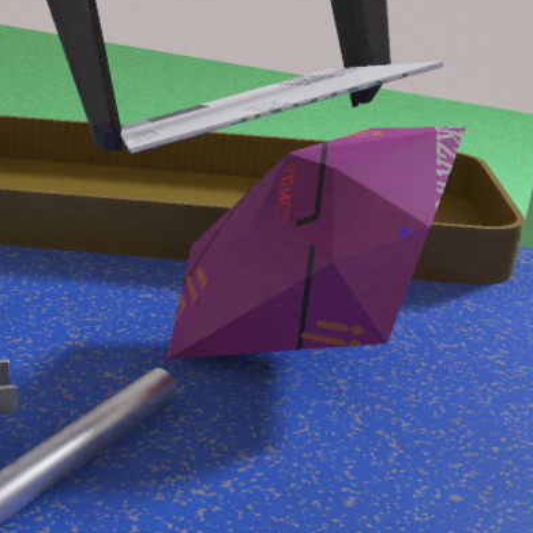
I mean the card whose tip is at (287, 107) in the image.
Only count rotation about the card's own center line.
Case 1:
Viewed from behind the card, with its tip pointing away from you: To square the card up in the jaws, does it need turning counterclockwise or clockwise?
counterclockwise

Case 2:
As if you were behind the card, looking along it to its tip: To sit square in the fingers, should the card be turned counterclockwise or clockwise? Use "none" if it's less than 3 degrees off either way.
counterclockwise
